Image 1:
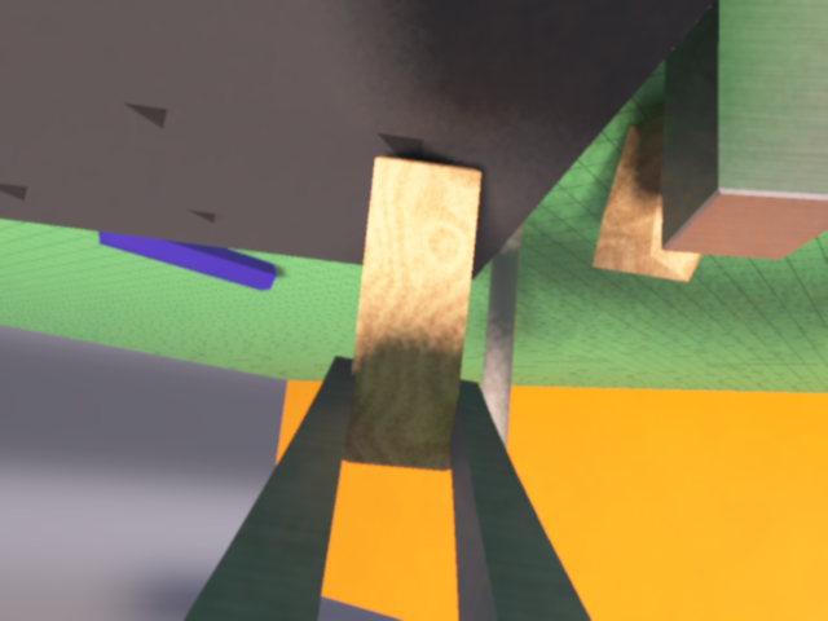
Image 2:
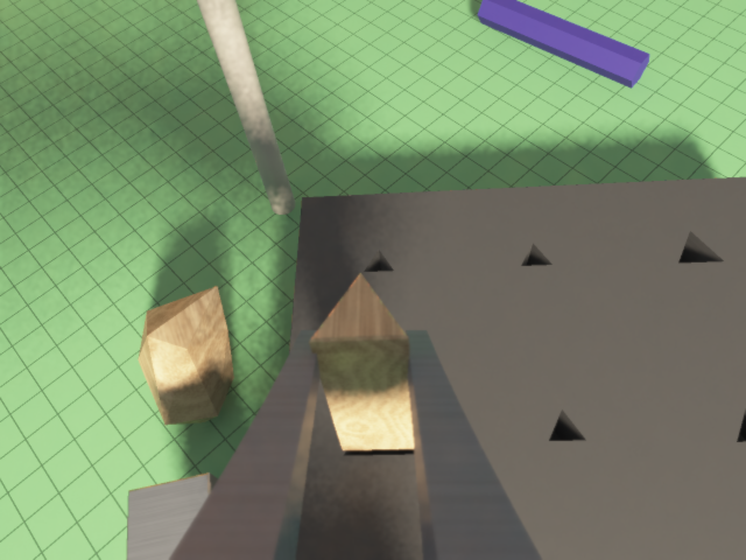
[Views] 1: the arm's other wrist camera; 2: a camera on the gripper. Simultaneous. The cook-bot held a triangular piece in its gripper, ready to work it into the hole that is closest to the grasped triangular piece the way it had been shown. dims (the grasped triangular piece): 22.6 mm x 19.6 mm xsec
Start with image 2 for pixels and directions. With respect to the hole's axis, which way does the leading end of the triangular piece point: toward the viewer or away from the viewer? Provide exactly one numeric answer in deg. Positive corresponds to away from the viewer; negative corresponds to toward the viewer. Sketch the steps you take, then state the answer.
Leading end at [379, 430]
50 mm back along its center line: [364, 347]
If it were straight, that would be at [366, 370]
The difference has a component of 23.8 px away from the viewer
At about 3.76 px/mm, that's 23.8 / 3.76 = 6.3 mm
Its tail end leans asin(6.3 / 50) = 7° that way, so its leading end points toward the viewer
Final answer: -7
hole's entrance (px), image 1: [427, 154]
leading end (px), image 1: [425, 170]
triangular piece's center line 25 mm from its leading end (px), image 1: [413, 282]
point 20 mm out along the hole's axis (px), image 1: [418, 239]
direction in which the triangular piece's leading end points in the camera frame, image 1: [0.10, -0.99, 0.08]
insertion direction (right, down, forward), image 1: [0.10, -0.97, 0.21]
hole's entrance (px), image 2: [379, 433]
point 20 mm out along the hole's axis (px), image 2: [375, 414]
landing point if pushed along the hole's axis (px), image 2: [379, 433]
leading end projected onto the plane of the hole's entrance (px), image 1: [426, 154]
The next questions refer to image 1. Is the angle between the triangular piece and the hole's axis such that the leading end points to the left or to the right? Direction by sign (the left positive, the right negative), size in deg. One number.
0
